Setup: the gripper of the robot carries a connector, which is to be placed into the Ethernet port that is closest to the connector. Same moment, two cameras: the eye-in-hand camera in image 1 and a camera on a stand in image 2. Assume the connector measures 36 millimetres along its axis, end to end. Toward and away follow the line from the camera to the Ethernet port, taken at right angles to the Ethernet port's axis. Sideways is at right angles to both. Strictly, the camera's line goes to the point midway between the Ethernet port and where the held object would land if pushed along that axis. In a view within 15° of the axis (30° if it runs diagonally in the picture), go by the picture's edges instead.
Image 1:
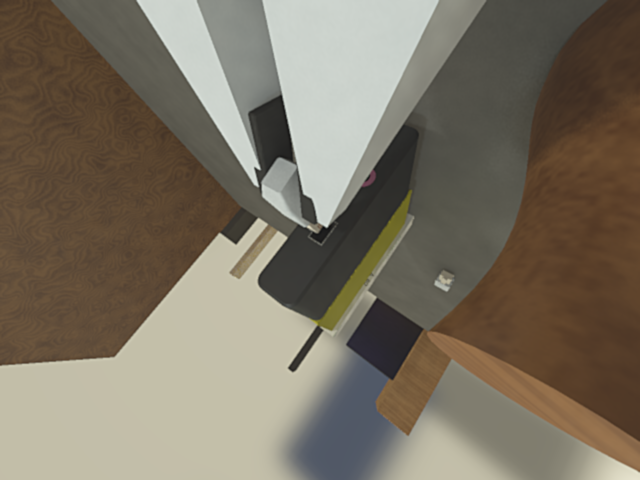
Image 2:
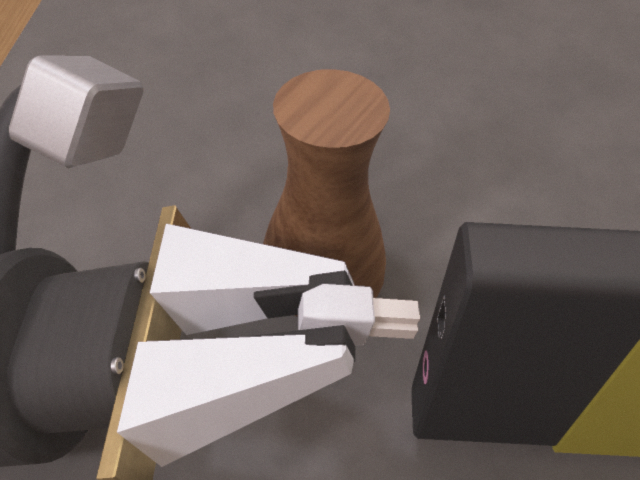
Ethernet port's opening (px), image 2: (441, 317)
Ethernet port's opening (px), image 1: (322, 230)
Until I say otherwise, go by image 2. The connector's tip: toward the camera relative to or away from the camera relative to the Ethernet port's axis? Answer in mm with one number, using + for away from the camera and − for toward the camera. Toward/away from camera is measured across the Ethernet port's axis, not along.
1
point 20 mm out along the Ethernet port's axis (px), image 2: (378, 313)
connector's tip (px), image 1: (319, 219)
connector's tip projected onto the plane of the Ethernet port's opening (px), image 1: (323, 227)
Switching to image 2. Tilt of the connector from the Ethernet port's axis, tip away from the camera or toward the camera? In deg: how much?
away, 9 degrees
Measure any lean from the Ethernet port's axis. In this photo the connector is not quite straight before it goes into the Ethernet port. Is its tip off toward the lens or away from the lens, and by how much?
Away from the lens, 9°
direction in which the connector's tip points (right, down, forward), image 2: [0.98, 0.08, 0.16]
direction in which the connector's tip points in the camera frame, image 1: [0.33, 0.29, 0.90]
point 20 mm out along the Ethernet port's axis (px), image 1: (313, 208)
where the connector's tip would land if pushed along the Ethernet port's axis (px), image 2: (441, 321)
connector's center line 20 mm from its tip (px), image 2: (352, 315)
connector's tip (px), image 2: (414, 319)
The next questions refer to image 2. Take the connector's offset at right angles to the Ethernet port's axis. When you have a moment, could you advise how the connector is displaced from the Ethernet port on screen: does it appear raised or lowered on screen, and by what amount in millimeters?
Lowered, 1 mm
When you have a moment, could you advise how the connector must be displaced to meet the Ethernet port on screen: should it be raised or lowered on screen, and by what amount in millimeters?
Raised, 1 mm
